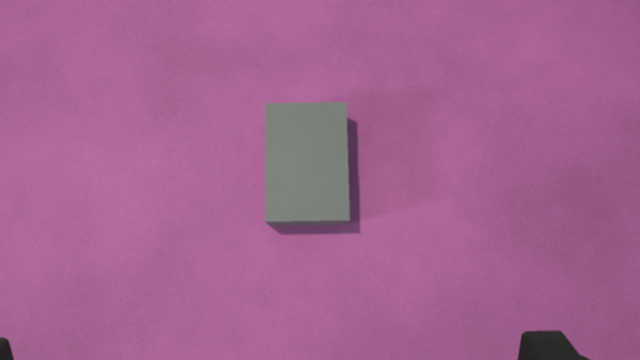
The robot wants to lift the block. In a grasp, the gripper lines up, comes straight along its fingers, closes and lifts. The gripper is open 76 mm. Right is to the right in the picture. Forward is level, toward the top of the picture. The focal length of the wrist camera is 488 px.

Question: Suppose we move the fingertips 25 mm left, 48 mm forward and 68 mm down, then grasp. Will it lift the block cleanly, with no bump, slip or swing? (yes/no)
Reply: no

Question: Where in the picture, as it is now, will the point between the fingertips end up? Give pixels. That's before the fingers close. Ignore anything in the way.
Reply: (212, 154)

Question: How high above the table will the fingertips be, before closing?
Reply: 7 mm

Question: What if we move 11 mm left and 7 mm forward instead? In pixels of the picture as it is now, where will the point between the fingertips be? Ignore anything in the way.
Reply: (195, 306)

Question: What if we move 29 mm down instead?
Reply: (281, 331)
